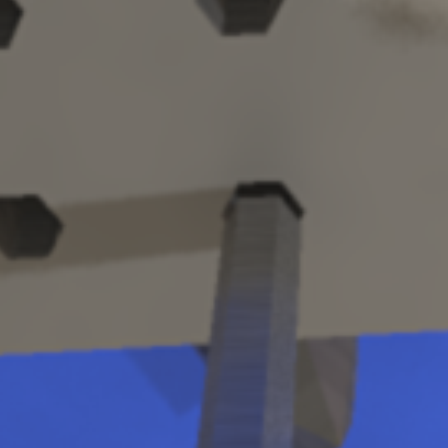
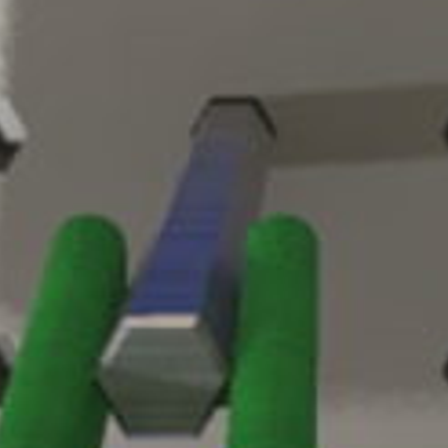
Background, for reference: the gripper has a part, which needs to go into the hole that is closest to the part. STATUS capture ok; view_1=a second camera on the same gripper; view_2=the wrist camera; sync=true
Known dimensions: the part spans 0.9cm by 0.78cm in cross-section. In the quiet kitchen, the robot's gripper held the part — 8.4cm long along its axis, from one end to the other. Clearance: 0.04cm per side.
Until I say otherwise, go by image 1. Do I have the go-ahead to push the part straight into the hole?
Yes. It's lined up and straight, so guide it straight in.
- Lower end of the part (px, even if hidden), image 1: [262, 224]
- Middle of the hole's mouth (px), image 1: [262, 213]
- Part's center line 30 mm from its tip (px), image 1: [249, 380]
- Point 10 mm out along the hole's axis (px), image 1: [259, 259]
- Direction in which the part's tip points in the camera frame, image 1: [-0.01, -0.55, 0.83]
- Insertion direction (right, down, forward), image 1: [-0.02, -0.55, 0.83]
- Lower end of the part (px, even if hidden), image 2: [232, 138]
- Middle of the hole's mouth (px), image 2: [234, 134]
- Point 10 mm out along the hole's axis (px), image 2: [228, 150]
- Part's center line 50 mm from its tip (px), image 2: [200, 247]
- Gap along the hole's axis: 2 mm
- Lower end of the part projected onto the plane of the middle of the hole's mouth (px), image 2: [233, 134]
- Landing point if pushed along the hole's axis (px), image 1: [263, 213]
